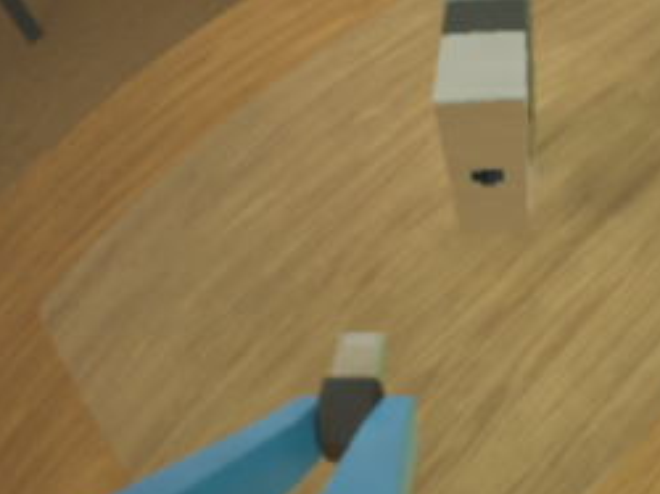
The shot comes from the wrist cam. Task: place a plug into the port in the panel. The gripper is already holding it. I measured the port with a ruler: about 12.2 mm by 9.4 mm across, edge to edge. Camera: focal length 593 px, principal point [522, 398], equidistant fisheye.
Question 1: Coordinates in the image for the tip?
[364, 339]

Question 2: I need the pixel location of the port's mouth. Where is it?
[487, 175]

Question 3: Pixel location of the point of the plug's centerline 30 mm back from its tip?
[346, 446]

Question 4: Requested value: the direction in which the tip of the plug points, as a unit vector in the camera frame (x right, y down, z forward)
[0.01, -0.86, 0.51]

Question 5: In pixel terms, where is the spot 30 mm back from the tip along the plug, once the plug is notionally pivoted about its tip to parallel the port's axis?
[354, 455]

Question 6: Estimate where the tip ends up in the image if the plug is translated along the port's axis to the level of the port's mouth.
[397, 117]

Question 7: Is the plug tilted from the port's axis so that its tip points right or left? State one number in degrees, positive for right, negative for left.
+2

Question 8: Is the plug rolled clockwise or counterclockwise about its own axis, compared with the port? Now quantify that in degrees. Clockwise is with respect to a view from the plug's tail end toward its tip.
Unclear from this view: somewhere between 26 degrees clockwise and 2 degrees counterclockwise. I'd look again from closer, or from another side.

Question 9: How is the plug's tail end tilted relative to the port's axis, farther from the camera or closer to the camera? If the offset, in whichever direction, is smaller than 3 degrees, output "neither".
Closer

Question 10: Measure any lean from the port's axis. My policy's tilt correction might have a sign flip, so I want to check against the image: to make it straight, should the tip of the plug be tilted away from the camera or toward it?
The tip should be tilted toward the camera.

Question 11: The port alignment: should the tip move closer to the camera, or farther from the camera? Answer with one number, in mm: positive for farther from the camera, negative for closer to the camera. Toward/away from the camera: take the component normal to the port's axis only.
+26

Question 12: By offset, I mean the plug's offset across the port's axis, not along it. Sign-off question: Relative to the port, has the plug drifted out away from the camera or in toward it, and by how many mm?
In toward the camera, 26 mm
